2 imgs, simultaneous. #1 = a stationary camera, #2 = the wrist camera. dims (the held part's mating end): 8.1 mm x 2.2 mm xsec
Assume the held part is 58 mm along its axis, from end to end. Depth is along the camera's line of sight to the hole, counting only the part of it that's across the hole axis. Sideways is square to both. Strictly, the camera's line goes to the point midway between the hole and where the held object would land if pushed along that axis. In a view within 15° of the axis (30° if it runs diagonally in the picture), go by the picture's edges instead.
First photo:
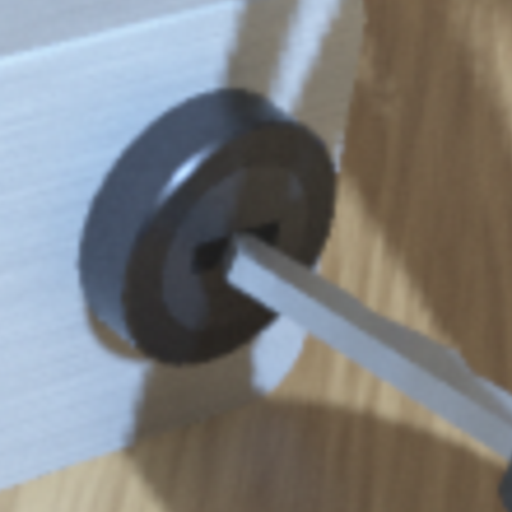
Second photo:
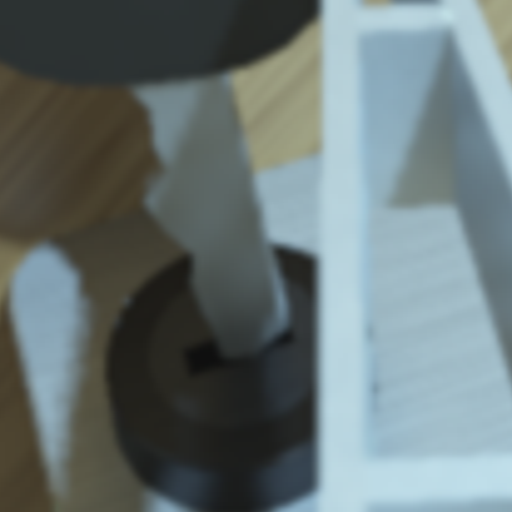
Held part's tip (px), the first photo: [237, 248]
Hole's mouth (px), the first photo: [235, 247]
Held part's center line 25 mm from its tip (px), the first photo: [488, 408]
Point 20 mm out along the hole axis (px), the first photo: [415, 380]
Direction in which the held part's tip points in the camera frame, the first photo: [-0.67, -0.43, 0.60]
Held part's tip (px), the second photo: [239, 344]
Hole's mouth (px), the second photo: [238, 346]
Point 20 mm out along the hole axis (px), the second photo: [217, 167]
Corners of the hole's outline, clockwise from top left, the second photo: [181, 350], [285, 314], [296, 342], [190, 378]
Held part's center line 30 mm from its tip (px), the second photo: [168, 76]
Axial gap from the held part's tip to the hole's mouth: 0.3 mm
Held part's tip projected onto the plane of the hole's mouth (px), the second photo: [239, 346]
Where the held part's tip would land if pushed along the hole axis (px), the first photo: [234, 246]

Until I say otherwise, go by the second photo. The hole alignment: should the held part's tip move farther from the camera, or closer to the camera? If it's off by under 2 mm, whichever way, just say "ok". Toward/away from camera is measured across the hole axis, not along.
ok

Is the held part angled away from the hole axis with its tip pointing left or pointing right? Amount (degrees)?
Right, 5 degrees

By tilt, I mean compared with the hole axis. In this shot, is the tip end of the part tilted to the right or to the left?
It's tilted to the right.

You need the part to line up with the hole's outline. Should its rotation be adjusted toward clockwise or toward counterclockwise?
It should be adjusted toward counterclockwise.
